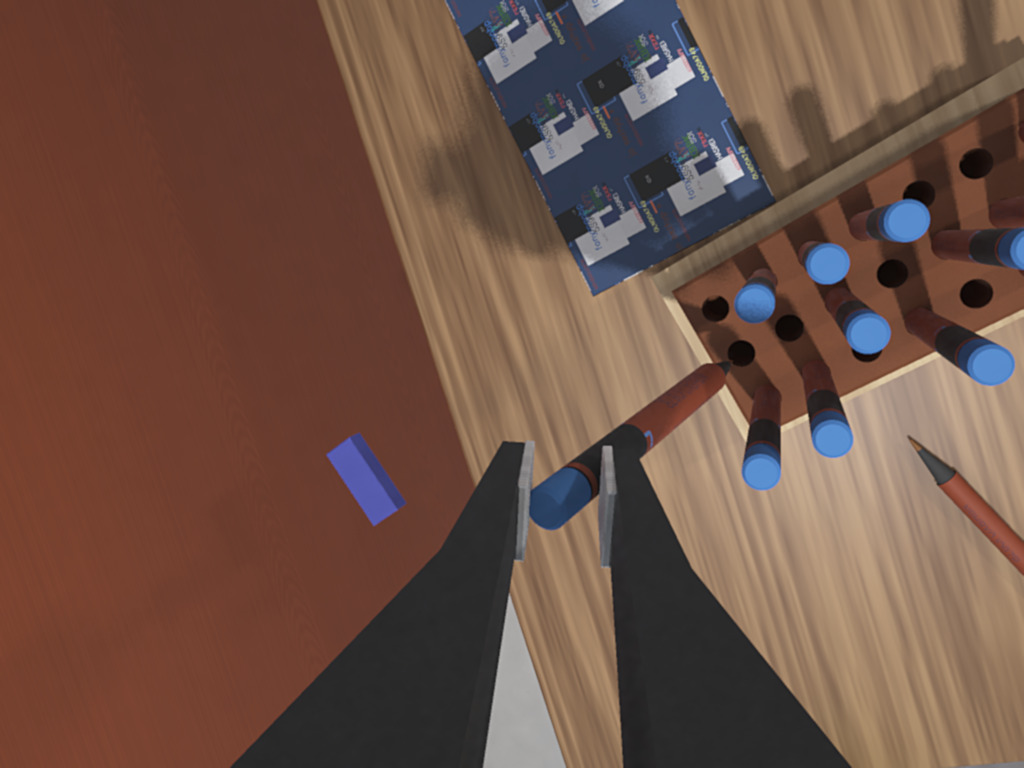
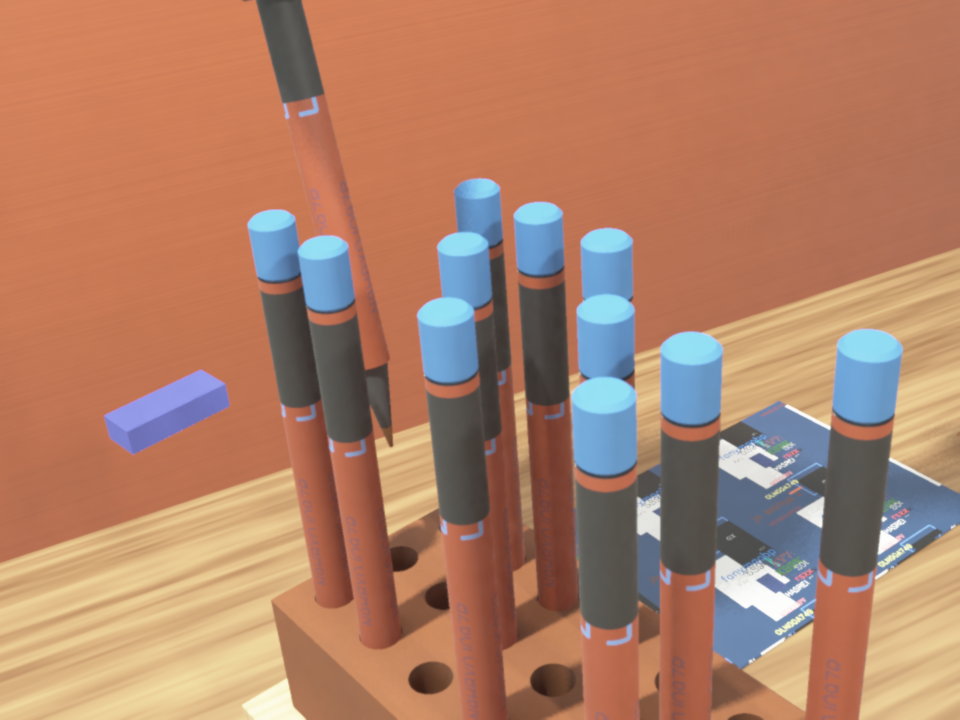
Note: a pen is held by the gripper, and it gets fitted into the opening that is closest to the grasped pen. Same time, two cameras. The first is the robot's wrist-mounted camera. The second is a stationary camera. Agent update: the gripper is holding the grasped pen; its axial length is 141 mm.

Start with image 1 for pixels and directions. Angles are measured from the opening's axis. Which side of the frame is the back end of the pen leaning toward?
Left

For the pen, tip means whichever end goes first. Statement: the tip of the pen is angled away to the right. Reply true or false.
true

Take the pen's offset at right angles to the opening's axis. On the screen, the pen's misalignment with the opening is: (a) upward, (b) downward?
(a) upward

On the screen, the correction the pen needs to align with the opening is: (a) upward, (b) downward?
(b) downward

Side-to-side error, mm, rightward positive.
-2.0 mm

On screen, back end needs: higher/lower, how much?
Higher, 6.2°

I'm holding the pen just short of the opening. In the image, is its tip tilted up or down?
Up

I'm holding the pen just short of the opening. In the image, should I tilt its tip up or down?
Down
